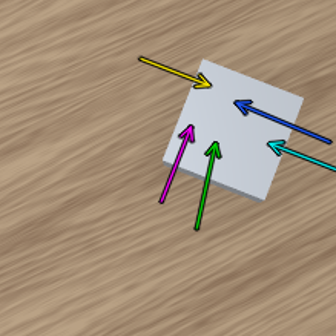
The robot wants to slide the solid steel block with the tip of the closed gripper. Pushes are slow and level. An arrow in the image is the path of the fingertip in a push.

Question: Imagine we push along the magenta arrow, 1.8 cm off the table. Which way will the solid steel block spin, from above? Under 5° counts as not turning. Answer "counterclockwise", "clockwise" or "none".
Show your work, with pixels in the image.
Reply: The push goes from [161, 201] to [190, 127].
In the image, it goes mostly up.
The center of mass is at [231, 132].
The push's line passes left of the center of mass.
Pushing up, left of the center of mass, turns it clockwise.
Answer: clockwise
